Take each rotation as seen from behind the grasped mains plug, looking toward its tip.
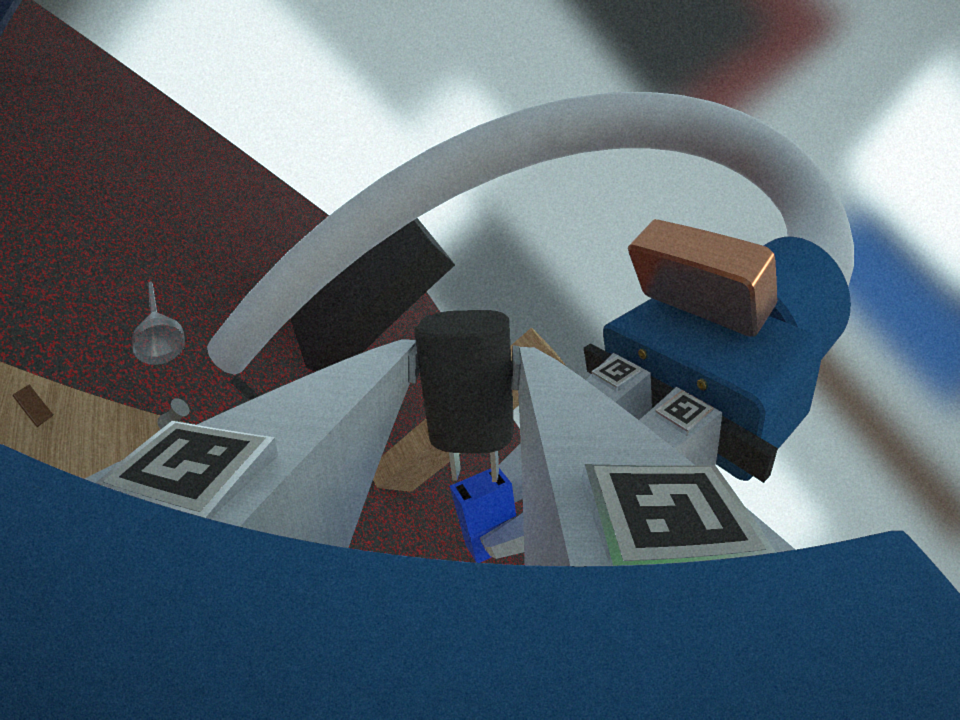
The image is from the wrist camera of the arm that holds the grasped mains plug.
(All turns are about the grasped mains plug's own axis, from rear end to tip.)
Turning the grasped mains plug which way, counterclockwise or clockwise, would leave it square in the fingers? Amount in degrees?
5° counterclockwise
